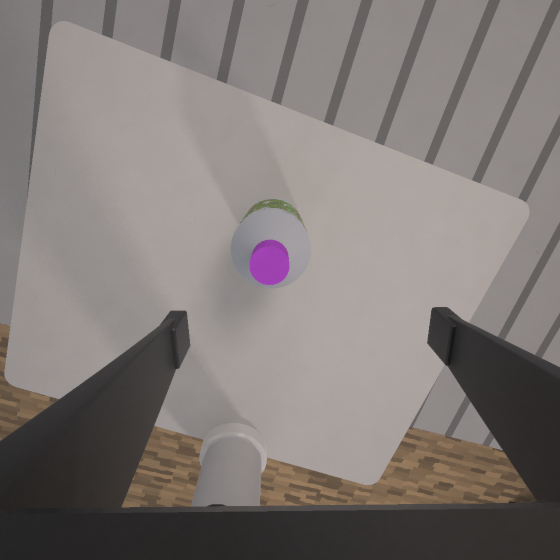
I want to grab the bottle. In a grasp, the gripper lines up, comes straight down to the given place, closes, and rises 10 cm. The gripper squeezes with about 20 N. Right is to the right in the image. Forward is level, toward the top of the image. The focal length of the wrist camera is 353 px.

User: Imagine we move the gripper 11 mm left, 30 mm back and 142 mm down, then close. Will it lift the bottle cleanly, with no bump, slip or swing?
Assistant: No

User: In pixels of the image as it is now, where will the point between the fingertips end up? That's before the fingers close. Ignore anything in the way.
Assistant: [279, 281]

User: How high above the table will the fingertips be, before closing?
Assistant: 133 mm
